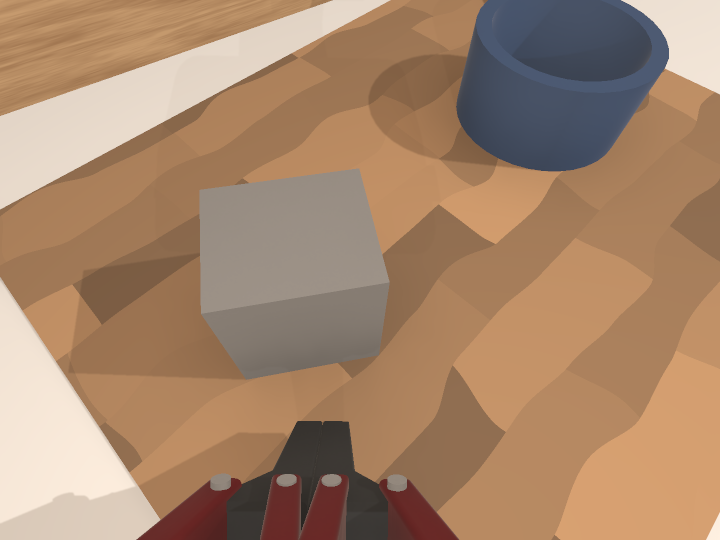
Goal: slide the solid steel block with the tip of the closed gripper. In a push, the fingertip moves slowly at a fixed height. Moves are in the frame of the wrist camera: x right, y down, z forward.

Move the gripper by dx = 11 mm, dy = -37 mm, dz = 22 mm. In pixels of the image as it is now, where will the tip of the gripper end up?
(357, 327)

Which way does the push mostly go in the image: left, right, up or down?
up

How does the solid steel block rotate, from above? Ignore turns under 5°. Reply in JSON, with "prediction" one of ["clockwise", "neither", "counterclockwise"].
{"prediction": "counterclockwise"}

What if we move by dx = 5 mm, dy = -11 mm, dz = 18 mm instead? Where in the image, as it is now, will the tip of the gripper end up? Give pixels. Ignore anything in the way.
(341, 398)
